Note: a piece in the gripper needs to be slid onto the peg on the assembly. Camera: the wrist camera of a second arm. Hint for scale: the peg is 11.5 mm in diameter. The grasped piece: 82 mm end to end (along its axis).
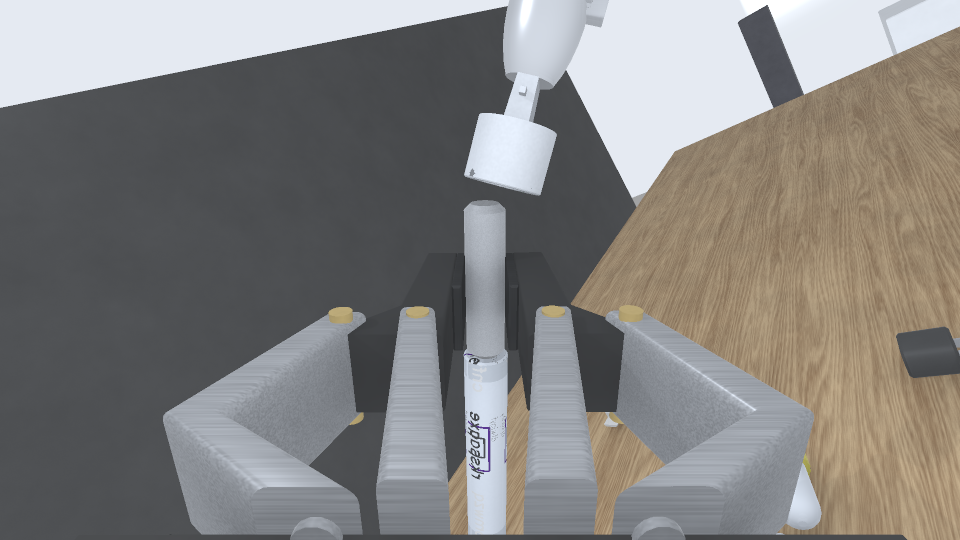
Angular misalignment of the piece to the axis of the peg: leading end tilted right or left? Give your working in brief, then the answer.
Leading end at (501, 186)
30 mm back along its center line: (532, 70)
If it were straight, that would be at (502, 63)
The difference has a component of 30.7 px right
At about 4.0 px/mm, that's 30.7 / 4.0 = 7.7 mm
Its tail end leans asin(7.7 / 30) = 15° that way, so its leading end points left
Answer: left

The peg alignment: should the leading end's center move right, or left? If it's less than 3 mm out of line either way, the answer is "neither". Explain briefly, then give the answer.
Leading end at (501, 186), peg at (484, 203)
Gap along the axis ≈ 5.0 mm
Pushed straight on, it lands at (501, 204)
Its miss has a component of 17.2 px right
Scale that way ≈ 3.68 px/mm
Offset = 17.2 / 3.68 = 4.7 mm
Answer: left

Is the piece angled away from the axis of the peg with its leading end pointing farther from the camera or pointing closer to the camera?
closer

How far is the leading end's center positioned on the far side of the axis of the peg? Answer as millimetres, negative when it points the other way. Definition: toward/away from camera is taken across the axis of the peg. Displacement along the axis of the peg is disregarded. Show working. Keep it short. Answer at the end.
Leading end at (501, 186), peg at (484, 203)
Gap along the axis ≈ 5.0 mm
Pushed straight on, it lands at (501, 204)
Its miss has a component of 1.7 px closer to the camera
Scale that way ≈ 0.76 px/mm
Offset = 1.7 / 0.76 = 2.2 mm
Answer: -2.2

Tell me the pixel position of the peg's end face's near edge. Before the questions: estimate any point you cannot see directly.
(484, 206)

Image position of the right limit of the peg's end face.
(498, 202)

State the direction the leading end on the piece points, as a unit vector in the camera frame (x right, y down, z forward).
[-0.25, 0.96, 0.15]
